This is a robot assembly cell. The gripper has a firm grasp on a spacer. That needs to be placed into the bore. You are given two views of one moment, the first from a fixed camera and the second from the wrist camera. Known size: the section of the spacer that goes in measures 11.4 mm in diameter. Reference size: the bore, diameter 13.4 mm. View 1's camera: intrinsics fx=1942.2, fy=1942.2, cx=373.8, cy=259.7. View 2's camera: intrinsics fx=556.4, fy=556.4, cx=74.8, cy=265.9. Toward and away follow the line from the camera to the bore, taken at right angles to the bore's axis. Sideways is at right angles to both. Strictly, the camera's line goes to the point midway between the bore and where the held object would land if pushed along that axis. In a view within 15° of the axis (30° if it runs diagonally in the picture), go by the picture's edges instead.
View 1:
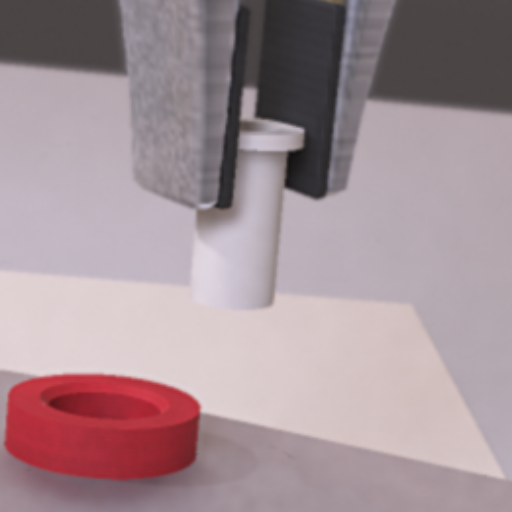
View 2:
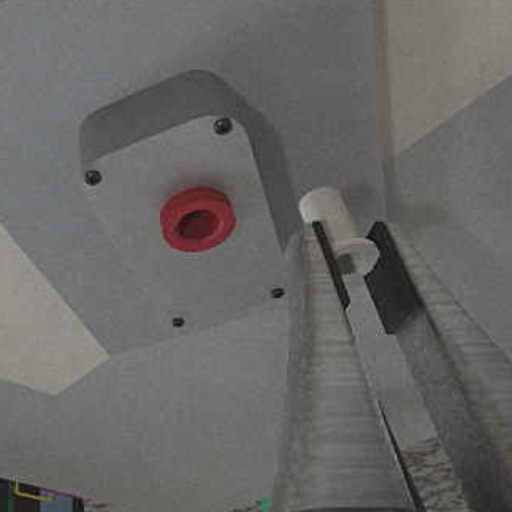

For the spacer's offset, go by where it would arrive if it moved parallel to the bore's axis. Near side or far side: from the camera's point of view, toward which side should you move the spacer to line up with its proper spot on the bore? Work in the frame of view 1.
Near side

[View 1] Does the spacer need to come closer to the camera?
Yes.
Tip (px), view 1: x=231, y=299
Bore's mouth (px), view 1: x=105, y=400
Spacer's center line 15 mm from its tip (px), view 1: x=240, y=190
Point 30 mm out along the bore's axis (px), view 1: x=126, y=152
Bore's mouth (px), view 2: x=198, y=227
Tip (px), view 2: x=319, y=202
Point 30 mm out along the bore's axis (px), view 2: x=218, y=303
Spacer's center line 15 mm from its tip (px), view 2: x=336, y=239
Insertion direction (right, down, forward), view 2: [-0.04, -0.75, 0.66]
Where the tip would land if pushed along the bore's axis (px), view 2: x=312, y=187
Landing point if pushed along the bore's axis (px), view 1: x=227, y=344
